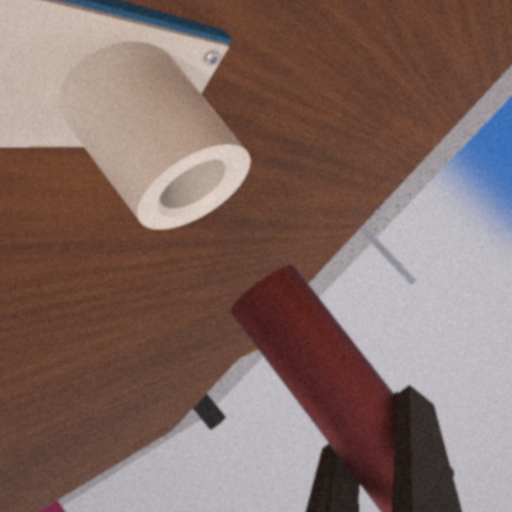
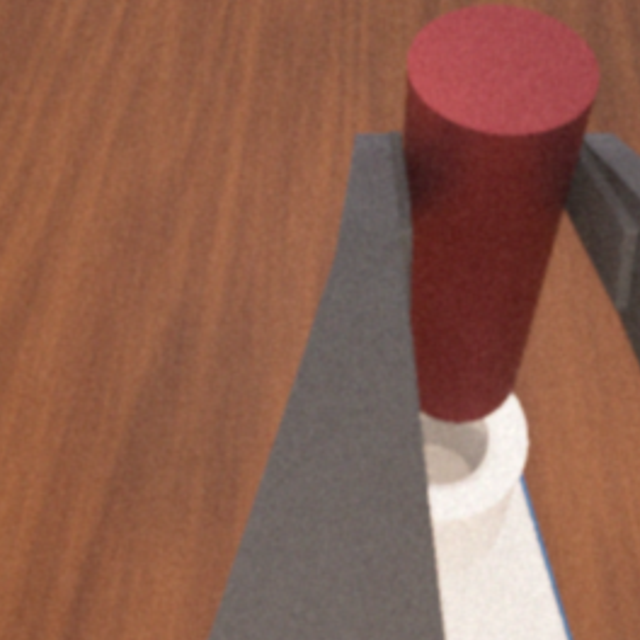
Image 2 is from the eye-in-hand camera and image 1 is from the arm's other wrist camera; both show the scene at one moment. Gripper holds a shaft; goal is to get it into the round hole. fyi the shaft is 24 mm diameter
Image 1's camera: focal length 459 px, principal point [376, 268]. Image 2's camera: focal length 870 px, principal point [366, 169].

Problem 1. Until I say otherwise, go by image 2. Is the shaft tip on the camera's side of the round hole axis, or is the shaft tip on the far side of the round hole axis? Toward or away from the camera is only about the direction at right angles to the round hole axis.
camera's side
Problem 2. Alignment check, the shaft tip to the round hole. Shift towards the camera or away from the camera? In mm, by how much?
5.0 mm away
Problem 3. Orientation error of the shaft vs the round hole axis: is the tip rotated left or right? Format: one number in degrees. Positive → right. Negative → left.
0
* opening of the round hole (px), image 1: [197, 189]
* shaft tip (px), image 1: [263, 289]
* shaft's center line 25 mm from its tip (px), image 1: [312, 353]
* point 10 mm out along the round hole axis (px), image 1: [215, 212]
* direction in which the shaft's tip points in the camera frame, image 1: [-0.62, -0.77, 0.10]
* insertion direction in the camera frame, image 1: [-0.62, -0.77, 0.10]
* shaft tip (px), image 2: [454, 365]
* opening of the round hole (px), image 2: [438, 430]
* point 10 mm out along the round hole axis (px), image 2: [441, 411]
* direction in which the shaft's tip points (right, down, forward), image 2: [0.00, 0.65, 0.76]
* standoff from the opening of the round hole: 41.1 mm
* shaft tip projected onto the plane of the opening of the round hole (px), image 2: [440, 452]
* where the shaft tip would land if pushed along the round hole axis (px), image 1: [186, 189]
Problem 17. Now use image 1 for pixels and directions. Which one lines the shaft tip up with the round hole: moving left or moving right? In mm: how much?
2.9 mm right
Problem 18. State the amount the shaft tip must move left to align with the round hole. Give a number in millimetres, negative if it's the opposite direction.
-2.9
